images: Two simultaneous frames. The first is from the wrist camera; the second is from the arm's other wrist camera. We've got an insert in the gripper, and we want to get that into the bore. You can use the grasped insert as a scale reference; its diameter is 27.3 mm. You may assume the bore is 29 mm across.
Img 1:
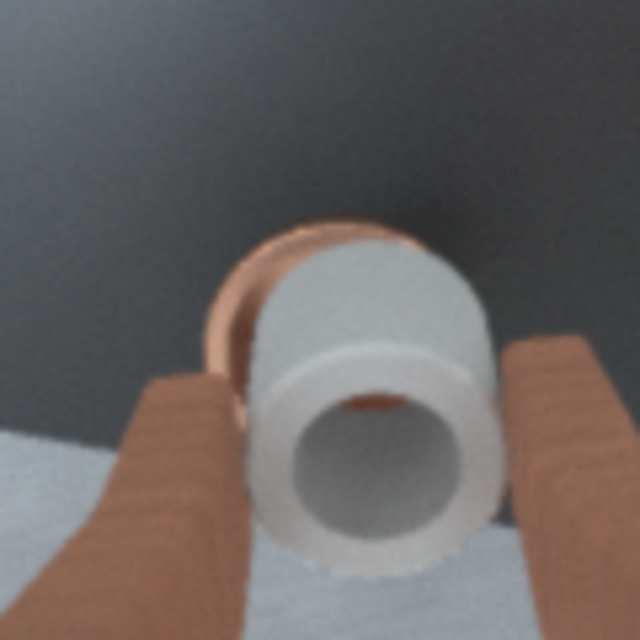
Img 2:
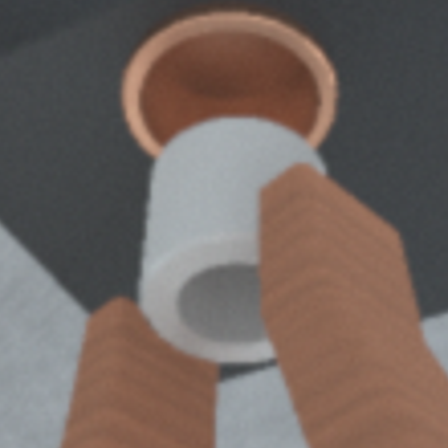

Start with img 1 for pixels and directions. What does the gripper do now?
Tilt the insert's tail end 2° nearer to the camera, pivoting on its leading end. Shift the insert 3.7 mm to the left and 6.0 mm further from the camera. Then slide it straight in.

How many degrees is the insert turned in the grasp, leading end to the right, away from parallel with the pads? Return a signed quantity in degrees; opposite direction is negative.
0
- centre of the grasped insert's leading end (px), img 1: (371, 347)
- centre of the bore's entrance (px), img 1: (341, 352)
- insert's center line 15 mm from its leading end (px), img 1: (374, 415)
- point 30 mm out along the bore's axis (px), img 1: (344, 480)
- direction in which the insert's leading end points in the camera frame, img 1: [-0.06, -0.31, 0.95]
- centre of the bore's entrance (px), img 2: (230, 105)
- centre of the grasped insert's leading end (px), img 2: (239, 186)
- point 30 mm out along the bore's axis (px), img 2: (230, 243)
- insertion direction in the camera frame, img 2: [-0.04, -0.73, 0.68]
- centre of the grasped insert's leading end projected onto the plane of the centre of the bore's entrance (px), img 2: (238, 138)
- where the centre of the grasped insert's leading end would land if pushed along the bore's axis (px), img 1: (368, 307)
